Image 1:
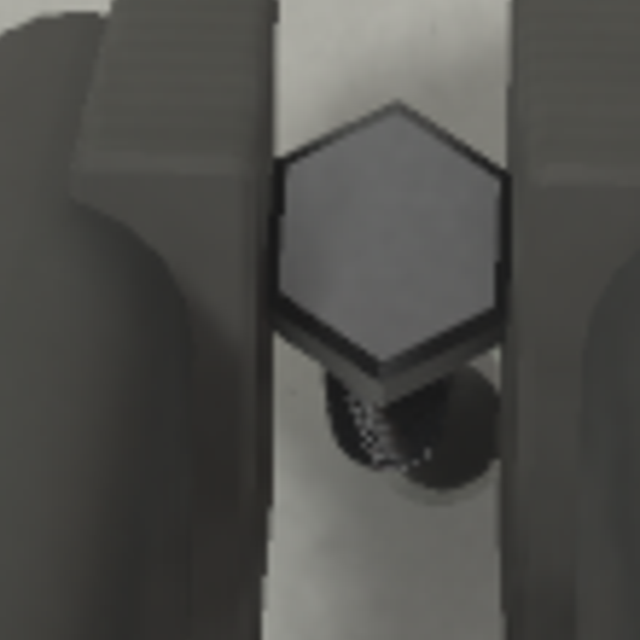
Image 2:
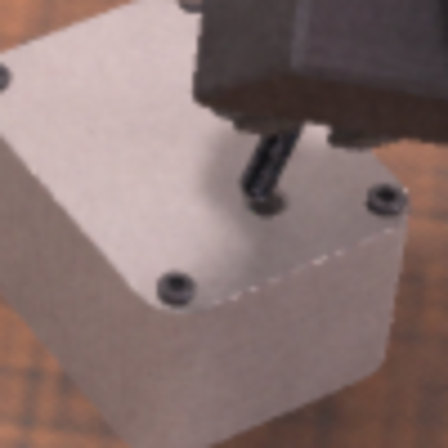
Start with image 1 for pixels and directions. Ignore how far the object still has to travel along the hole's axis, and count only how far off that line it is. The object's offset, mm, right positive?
-2.1 mm

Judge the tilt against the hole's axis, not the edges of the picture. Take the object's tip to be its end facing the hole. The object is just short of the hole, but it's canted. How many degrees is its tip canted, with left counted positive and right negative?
+13.8°

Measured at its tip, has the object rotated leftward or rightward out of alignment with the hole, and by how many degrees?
Leftward, 13.8°

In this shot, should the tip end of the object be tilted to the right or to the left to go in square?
It should be tilted to the right.
